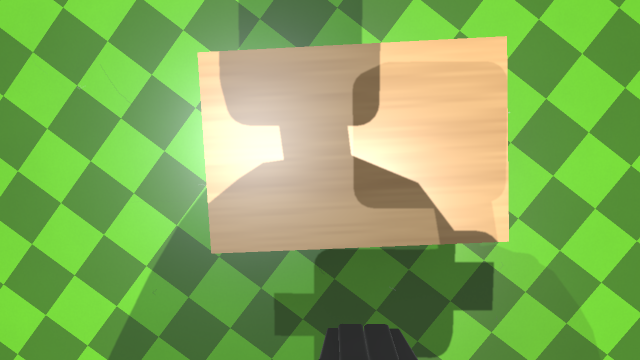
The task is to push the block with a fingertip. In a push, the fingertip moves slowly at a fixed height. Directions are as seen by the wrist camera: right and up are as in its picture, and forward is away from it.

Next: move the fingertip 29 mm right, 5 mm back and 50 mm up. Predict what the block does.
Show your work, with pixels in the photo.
The push goes from (363, 354) to (466, 185).
In the photo, it goes mostly up.
The center of mass is at (350, 146).
The push's line passes right of the center of mass.
Pushing up, right of the center of mass, turns it counterclockwise.
Answer: It slides, and turns counterclockwise by about 30° (seen from above).
